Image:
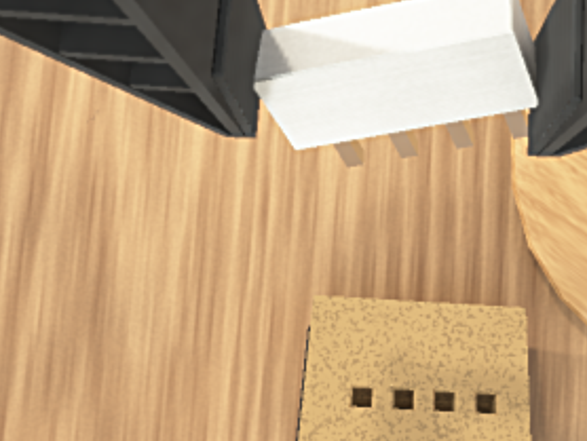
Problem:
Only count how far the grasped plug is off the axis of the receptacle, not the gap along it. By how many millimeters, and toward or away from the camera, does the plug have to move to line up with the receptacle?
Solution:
4.9 mm toward the camera.
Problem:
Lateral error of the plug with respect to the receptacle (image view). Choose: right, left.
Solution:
Left
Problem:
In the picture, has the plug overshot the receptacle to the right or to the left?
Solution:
It has overshot to the left.
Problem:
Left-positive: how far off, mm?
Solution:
5.6 mm
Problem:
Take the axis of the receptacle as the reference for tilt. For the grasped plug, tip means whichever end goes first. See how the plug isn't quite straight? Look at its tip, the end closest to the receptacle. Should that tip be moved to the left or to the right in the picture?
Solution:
Left
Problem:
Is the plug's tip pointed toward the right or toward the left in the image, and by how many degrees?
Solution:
Toward the right, 23°
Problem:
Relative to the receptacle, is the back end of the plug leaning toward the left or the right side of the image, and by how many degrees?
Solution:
Toward the left side, 23 degrees
